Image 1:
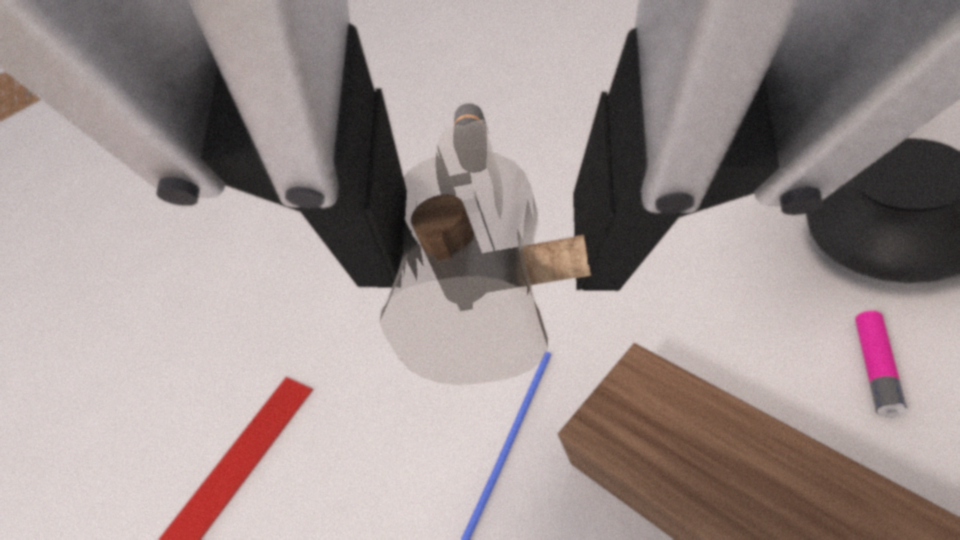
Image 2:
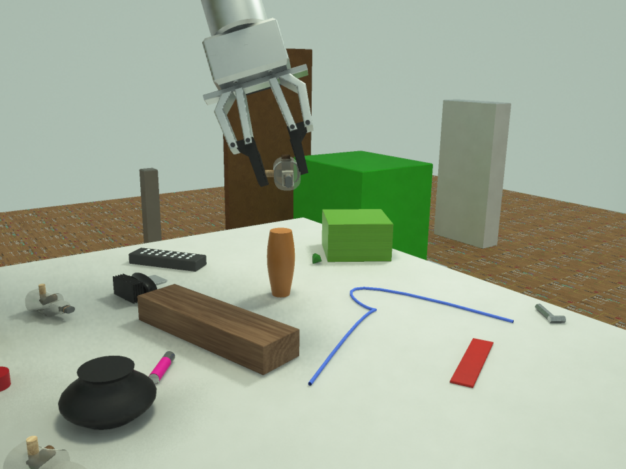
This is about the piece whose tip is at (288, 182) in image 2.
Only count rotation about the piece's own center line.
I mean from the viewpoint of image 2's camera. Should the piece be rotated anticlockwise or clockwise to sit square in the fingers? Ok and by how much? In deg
15 degrees anticlockwise
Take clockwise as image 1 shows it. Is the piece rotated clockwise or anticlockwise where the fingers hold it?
Anticlockwise
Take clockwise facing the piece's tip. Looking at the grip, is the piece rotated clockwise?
Yes
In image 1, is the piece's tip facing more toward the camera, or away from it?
Away
